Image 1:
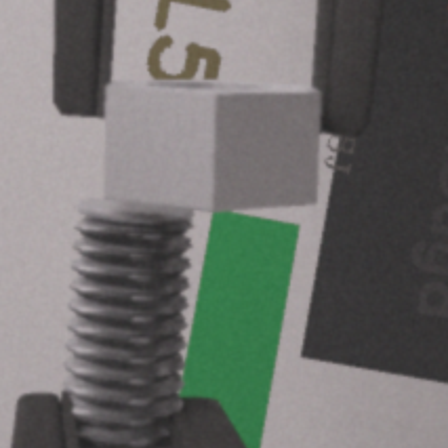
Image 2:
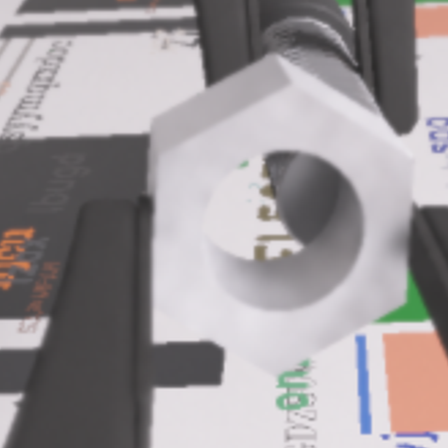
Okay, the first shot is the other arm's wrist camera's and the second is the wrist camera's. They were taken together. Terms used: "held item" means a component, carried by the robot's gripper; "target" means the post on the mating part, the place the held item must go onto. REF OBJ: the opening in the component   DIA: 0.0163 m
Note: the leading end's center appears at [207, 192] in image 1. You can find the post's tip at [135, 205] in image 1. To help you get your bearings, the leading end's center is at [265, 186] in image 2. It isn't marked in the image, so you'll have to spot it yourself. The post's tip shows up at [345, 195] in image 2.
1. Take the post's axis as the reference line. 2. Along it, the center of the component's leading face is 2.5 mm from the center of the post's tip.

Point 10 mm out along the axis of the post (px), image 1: [140, 127]
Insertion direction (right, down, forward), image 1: [-0.07, 1.00, 0.01]
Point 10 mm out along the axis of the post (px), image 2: [358, 231]
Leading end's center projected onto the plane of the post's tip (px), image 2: [264, 178]
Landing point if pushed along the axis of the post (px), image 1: [206, 212]
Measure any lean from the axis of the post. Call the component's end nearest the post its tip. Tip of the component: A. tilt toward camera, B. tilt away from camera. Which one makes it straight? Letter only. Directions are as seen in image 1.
A
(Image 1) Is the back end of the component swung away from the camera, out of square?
No
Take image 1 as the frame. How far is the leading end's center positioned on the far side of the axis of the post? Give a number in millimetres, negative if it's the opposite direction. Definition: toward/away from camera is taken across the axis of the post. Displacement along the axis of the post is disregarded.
-2
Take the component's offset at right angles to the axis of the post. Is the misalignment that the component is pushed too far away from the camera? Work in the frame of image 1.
No
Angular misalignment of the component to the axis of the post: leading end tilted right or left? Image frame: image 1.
Right
